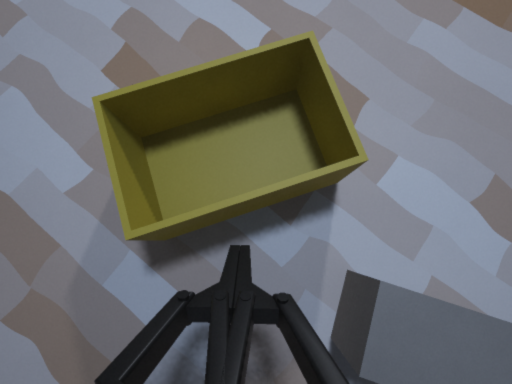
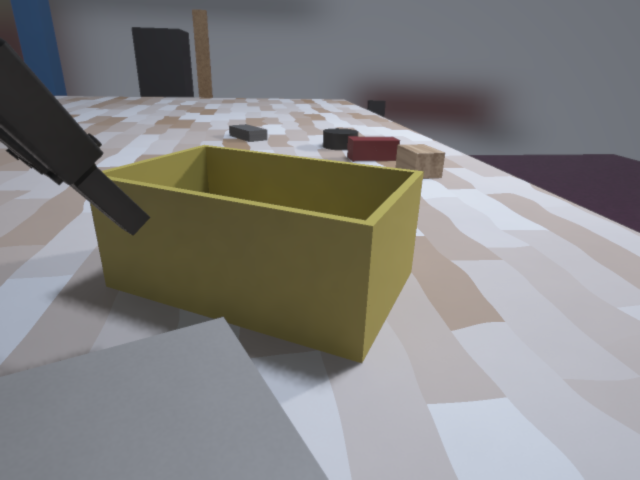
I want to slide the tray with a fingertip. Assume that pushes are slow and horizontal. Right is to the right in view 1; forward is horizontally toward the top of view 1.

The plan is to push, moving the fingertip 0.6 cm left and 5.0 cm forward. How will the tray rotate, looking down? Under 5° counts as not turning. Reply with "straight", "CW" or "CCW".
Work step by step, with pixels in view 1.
The push goes from (240, 251) to (231, 163).
In view 1, it goes mostly up.
The center of mass is at (232, 149). Projected to the push's height, it's at (227, 131).
The push's line passes through the center of mass.
Pushing up, through the center of mass, slides it with almost no turn.
Answer: straight

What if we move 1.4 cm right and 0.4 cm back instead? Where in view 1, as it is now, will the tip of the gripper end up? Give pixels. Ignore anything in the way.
(266, 258)
